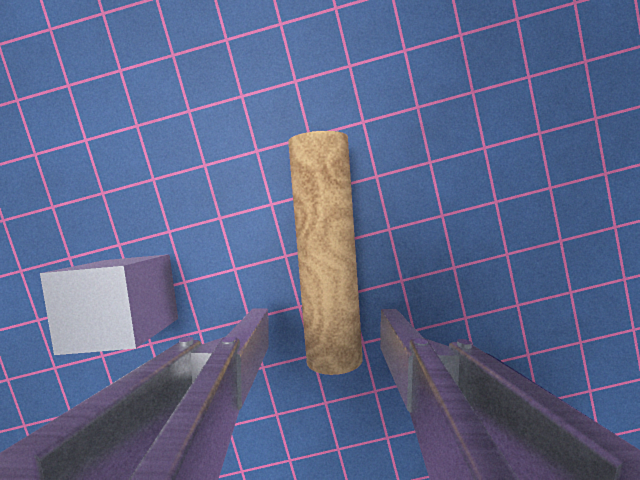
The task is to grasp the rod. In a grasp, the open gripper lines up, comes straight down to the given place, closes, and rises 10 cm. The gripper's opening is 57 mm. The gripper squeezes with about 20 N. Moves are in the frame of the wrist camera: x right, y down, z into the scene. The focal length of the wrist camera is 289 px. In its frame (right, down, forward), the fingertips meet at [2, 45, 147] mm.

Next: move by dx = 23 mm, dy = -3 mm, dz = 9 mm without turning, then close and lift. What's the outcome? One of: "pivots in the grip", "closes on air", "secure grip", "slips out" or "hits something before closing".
hits something before closing

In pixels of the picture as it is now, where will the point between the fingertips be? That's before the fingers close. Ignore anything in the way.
[366, 317]

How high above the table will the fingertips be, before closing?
17 mm

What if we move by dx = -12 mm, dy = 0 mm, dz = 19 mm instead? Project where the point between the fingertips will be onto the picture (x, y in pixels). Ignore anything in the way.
[303, 318]

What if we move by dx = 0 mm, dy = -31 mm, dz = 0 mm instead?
[324, 267]

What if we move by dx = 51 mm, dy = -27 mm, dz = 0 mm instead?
[425, 274]
